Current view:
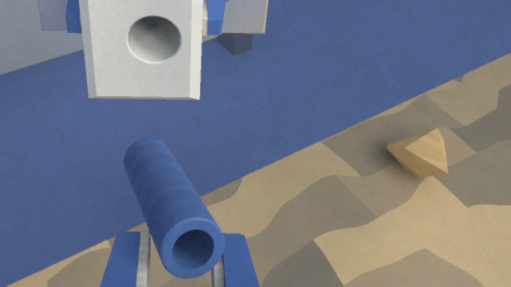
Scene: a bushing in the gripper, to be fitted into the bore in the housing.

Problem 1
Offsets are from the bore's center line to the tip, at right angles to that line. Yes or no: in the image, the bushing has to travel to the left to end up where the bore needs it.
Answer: Yes

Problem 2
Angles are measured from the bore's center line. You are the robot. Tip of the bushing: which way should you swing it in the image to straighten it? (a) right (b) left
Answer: a

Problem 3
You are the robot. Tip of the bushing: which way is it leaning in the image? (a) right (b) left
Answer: b

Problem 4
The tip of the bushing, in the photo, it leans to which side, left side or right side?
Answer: left

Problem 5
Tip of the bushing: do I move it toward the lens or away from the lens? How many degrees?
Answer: Toward the lens, 20.9°

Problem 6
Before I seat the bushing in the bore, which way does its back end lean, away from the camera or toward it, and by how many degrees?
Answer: Toward the camera, by 20.9 degrees.

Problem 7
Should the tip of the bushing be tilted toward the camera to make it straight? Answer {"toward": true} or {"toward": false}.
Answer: {"toward": true}

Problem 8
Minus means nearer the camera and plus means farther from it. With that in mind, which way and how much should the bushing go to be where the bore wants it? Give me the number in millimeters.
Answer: -10 mm

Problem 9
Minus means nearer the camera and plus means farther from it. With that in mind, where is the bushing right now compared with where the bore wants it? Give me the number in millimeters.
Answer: +10 mm

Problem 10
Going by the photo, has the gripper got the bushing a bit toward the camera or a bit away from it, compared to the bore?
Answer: A bit away from the camera, 10 mm.
